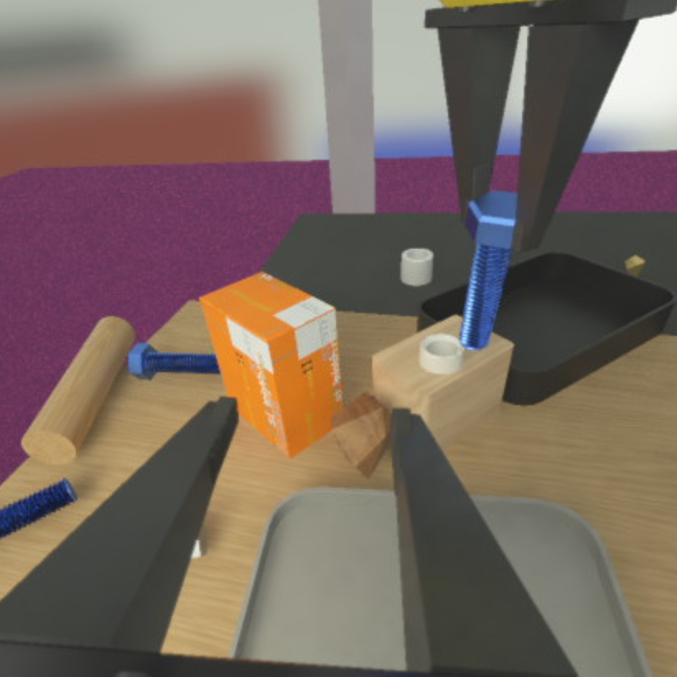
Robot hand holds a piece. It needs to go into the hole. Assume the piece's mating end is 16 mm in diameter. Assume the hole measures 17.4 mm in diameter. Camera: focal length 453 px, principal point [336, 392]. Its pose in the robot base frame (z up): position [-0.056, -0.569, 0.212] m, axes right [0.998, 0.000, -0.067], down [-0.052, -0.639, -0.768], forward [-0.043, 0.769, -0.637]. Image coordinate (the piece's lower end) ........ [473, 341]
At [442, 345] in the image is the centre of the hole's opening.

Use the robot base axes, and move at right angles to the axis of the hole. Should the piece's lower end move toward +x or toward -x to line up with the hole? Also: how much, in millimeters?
15.1 mm -x

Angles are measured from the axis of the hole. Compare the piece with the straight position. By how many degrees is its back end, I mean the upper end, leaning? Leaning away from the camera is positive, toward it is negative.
-10.1°

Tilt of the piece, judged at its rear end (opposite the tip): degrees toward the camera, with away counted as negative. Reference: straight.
10.1°

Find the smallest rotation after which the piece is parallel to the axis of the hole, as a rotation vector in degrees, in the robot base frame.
[-10, 0, 0]

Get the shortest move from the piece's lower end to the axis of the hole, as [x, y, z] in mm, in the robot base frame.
[-15.1, 6.5, 0.0]

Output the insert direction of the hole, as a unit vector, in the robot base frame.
[0.00, 0.00, -1.00]

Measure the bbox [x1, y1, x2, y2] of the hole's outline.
[427, 337, 458, 354]

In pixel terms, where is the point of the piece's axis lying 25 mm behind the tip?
[481, 305]

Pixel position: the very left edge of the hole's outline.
[427, 344]

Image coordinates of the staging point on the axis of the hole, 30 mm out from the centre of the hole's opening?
[447, 297]

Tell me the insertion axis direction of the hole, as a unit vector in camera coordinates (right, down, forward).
[0.07, 0.77, 0.64]

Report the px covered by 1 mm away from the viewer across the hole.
1.0

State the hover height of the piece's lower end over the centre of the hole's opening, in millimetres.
6.3

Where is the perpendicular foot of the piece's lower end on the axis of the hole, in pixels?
[443, 336]

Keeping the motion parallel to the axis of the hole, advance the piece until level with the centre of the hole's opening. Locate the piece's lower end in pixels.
[472, 350]
